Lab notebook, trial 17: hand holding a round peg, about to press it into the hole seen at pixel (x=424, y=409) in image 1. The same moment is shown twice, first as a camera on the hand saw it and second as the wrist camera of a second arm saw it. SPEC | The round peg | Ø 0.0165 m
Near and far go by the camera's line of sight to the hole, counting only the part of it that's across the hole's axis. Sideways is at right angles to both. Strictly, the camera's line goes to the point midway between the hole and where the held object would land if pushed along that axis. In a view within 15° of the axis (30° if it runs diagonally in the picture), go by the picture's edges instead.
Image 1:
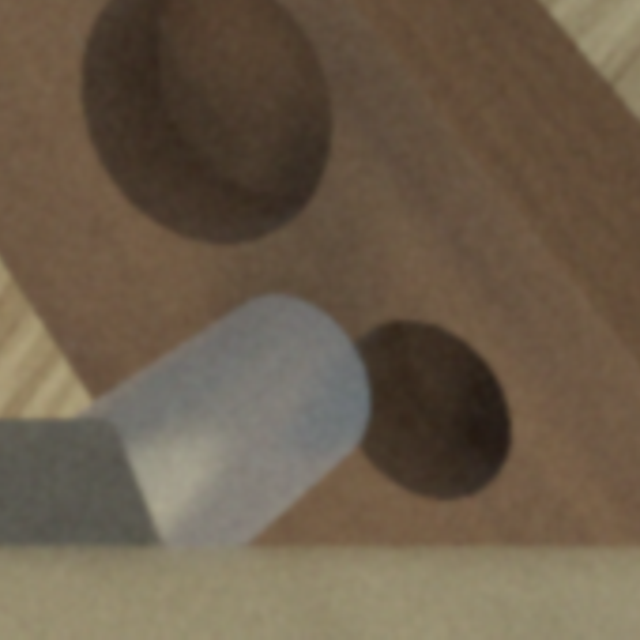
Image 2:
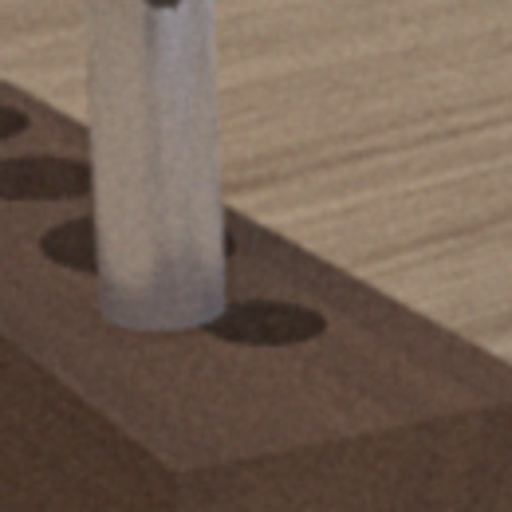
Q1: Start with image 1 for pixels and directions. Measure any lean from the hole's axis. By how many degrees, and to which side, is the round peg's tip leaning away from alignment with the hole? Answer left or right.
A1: 3 degrees, right
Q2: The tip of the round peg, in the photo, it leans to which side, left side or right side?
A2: right
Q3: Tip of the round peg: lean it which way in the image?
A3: Left
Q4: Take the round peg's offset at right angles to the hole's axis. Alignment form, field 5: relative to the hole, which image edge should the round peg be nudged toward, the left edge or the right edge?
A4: Right edge
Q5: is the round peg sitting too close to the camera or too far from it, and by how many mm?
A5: too far from the camera, 8.6 mm
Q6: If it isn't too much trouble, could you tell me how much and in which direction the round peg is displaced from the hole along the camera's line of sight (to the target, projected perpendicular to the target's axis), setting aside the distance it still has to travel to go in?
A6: 8.6 mm away from the camera
